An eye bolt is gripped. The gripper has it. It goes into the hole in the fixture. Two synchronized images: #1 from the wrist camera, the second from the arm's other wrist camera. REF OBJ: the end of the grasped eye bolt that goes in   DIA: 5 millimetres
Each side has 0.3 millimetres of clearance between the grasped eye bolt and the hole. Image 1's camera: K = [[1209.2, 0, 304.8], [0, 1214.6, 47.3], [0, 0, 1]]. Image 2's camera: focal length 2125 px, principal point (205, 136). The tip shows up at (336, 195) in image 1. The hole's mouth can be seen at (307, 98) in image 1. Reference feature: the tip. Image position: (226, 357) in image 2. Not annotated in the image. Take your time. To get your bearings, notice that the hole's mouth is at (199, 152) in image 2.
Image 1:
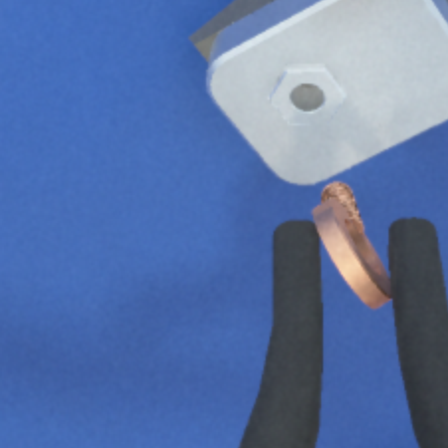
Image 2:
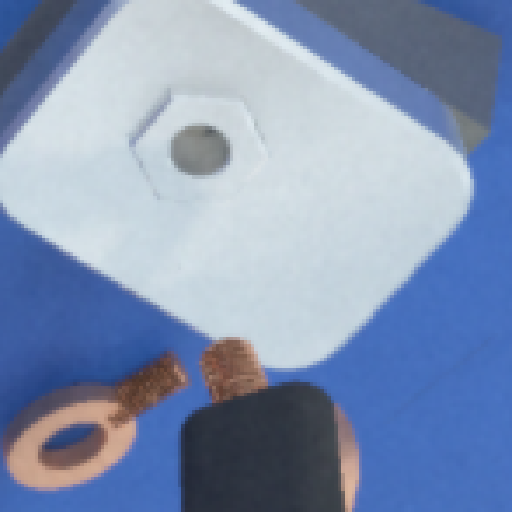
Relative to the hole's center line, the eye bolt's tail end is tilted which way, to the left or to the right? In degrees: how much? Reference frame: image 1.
right, 8.4 deg
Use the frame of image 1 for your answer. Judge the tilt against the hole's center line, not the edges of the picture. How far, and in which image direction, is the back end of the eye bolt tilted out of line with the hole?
8.4° to the right
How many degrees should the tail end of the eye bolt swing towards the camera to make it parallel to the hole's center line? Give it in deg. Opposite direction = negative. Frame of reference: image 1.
-10.4
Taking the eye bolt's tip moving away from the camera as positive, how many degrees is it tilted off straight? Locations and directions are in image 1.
10.4°
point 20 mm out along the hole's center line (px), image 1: (304, 174)
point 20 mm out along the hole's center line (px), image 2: (204, 277)
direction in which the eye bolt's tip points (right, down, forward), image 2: [-0.24, -0.57, 0.79]
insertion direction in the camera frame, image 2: [-0.03, -0.52, 0.85]
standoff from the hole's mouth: 25.2 mm
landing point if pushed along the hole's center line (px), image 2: (217, 194)
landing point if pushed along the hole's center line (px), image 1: (336, 98)
